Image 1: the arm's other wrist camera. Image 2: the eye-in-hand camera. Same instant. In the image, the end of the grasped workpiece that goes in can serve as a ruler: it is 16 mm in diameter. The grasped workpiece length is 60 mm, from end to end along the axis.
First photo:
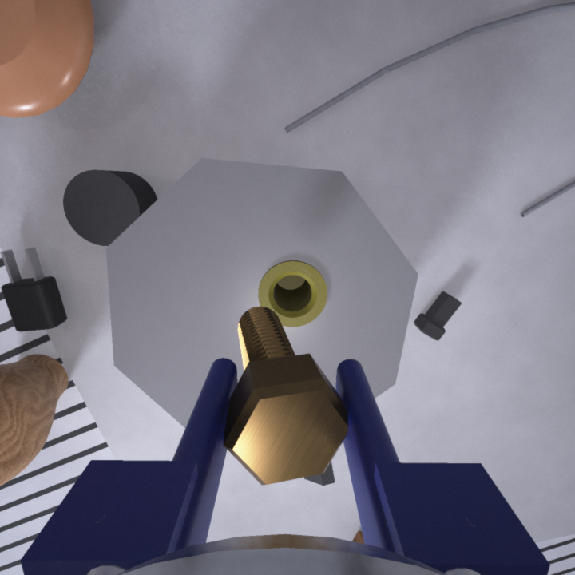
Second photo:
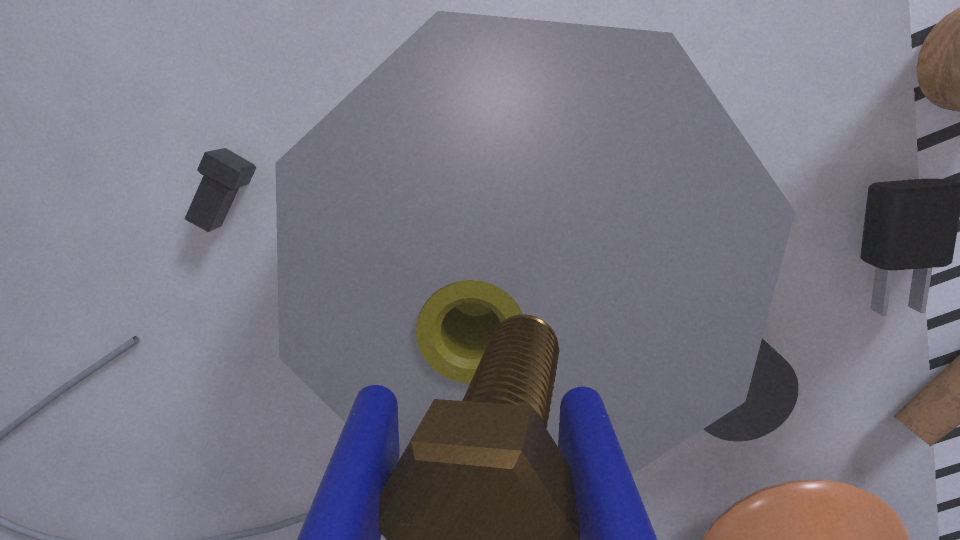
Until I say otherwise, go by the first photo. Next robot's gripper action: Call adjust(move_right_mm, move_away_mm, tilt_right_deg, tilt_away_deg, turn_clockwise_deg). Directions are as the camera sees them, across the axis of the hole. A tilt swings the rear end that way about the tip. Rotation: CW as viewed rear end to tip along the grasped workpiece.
adjust(13.2, -6.0, -10, 0, 0)
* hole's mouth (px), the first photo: (292, 295)
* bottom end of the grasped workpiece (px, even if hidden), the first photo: (258, 325)
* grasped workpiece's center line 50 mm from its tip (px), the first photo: (284, 408)
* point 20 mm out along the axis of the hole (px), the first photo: (294, 312)
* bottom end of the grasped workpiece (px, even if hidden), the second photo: (525, 344)
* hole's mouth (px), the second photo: (470, 334)
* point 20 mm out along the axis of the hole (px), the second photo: (467, 369)
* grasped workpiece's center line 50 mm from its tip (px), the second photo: (482, 485)
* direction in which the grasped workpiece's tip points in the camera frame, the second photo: [0.20, -0.29, 0.94]
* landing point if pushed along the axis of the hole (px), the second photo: (521, 315)
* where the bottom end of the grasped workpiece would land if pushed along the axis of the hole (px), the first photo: (261, 307)
